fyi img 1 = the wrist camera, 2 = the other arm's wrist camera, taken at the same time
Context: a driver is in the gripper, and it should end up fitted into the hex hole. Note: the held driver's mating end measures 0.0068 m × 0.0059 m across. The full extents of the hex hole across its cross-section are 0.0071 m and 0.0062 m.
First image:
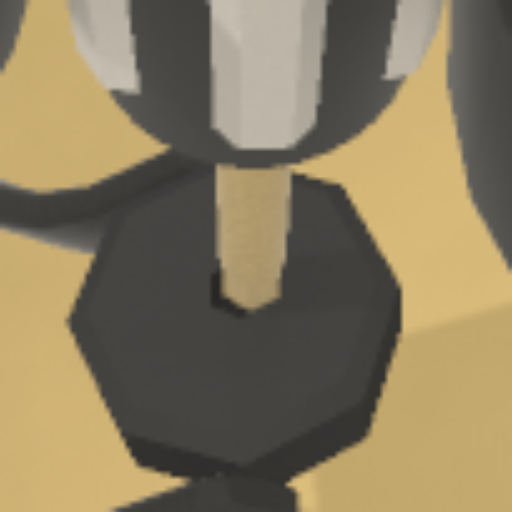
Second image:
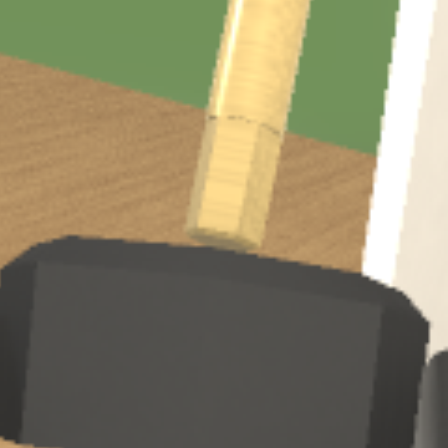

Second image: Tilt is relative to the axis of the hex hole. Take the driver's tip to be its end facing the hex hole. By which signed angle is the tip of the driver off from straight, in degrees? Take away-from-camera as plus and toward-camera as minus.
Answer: -5°
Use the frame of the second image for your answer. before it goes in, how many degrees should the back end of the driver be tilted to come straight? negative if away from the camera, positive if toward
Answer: +5°
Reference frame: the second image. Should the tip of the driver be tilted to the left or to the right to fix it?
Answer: The tip should be tilted to the right.
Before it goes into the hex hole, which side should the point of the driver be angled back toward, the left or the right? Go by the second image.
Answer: It should be angled back toward the right.
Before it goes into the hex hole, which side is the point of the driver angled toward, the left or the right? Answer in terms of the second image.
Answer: It's angled toward the left.
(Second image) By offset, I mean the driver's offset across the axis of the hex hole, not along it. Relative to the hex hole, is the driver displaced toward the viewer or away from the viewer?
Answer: Away from the viewer
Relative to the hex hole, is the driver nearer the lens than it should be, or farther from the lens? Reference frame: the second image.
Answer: Farther
